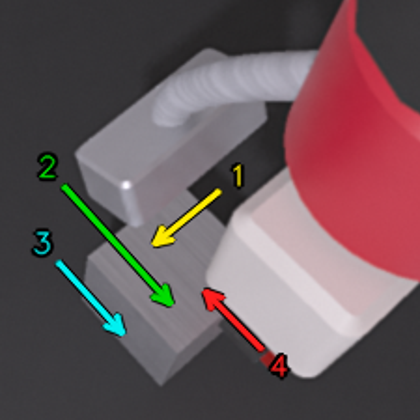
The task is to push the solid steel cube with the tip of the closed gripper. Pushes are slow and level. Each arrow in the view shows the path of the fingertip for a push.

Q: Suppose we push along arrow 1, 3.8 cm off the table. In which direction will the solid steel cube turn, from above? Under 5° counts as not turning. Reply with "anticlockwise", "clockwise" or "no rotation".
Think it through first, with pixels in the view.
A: The push goes from (218, 192) to (155, 243).
In the view, it goes mostly left.
The center of mass is at (170, 286). Projected to the push's height, it's at (173, 278).
The push's line passes above the center of mass.
Pushing left, above the center of mass, turns it counterclockwise.
Answer: anticlockwise
